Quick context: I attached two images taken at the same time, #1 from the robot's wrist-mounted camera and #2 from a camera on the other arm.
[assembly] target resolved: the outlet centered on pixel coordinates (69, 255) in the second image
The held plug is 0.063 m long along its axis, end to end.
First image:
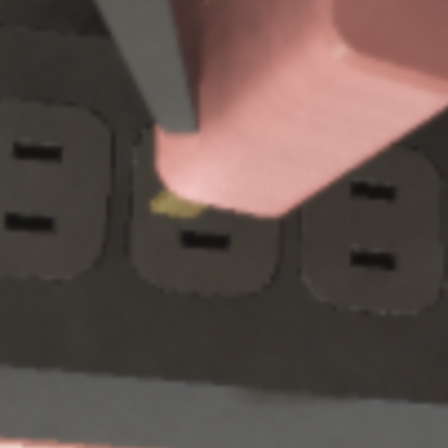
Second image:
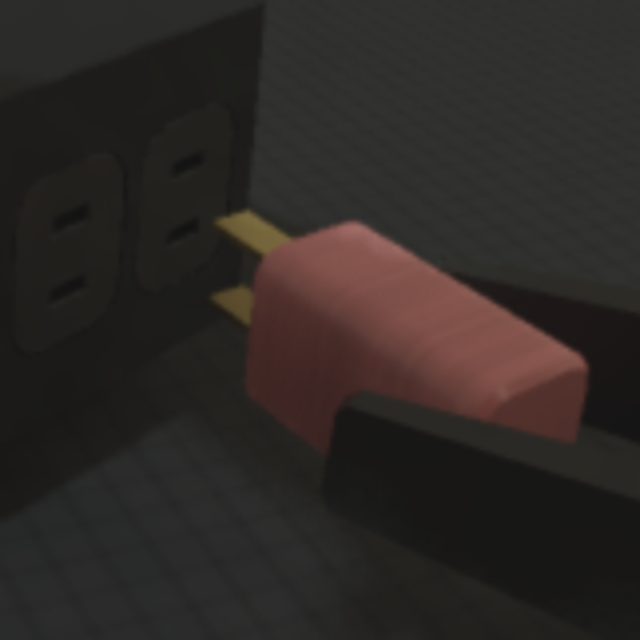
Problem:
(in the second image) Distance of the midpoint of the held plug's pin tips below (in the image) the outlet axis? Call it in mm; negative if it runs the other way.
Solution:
-9.8

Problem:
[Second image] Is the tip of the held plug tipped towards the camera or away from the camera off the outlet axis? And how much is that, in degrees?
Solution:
14° away

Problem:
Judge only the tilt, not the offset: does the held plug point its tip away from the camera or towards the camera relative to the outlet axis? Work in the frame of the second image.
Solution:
away

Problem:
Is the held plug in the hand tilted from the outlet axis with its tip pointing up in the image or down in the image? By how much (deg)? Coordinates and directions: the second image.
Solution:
8° up

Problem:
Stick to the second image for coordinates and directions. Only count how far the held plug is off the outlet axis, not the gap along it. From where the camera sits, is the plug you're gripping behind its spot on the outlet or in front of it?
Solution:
Behind

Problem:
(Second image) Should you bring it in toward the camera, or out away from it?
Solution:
In toward the camera

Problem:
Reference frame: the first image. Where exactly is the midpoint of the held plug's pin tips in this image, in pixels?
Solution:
(172, 170)

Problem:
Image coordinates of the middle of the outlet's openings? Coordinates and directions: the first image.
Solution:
(206, 204)

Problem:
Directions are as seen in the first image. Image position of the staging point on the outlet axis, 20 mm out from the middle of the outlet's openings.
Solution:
(228, 152)

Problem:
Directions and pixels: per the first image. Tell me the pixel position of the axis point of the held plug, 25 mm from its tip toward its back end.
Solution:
(249, 105)

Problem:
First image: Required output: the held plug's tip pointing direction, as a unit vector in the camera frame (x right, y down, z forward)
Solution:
[-0.50, 0.19, 0.84]

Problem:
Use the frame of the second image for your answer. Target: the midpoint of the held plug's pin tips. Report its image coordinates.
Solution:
(226, 257)

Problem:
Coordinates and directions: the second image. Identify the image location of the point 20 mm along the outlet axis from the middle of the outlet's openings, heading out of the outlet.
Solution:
(167, 302)

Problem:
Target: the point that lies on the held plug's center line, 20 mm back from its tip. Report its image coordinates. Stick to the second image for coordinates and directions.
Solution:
(310, 315)

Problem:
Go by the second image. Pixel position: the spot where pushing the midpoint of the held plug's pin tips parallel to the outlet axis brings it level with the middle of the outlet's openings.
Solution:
(109, 205)

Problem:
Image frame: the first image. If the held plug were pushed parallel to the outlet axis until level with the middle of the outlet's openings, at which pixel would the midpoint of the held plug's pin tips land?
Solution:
(151, 230)
